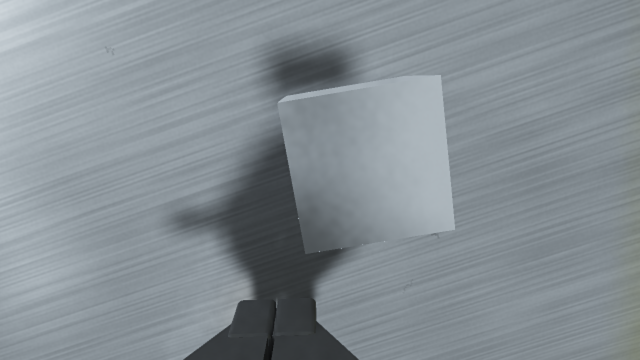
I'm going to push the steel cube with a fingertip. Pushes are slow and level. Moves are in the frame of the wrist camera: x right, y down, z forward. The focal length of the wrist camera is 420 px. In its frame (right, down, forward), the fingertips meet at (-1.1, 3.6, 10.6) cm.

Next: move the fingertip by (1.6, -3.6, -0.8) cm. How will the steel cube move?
It slides, and turns clockwise by about 10° (seen from above).
